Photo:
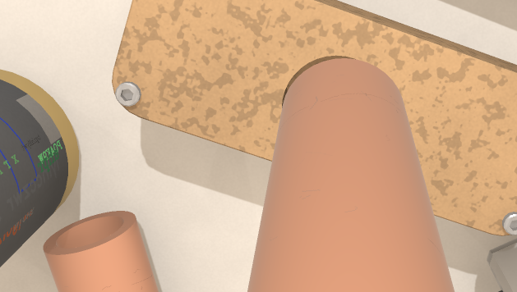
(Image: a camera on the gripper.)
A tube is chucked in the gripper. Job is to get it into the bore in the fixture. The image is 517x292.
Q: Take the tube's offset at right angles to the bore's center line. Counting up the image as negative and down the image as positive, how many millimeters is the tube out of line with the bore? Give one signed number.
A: -4.2 mm
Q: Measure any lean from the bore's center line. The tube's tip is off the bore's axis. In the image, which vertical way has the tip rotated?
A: Up
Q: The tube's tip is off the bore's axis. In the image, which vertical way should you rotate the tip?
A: Down
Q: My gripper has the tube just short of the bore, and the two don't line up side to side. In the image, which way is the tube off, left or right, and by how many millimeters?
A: Right, 0.9 mm
